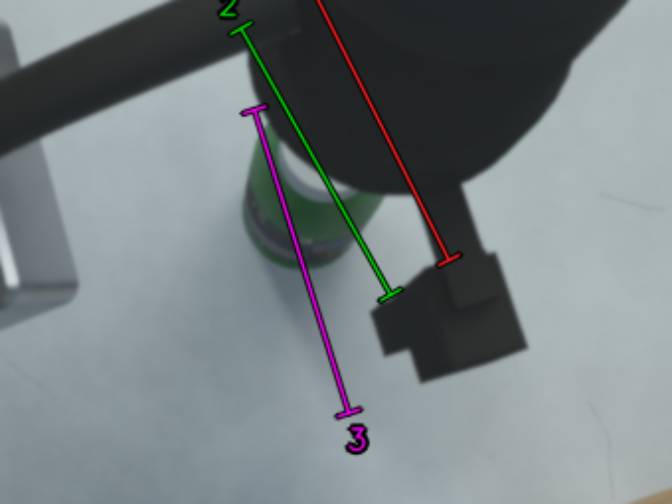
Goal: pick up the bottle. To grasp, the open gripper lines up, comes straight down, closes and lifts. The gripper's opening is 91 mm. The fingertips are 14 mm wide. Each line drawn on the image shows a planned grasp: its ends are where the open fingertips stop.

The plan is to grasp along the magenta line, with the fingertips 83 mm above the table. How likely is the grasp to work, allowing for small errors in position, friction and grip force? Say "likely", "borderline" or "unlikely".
unlikely
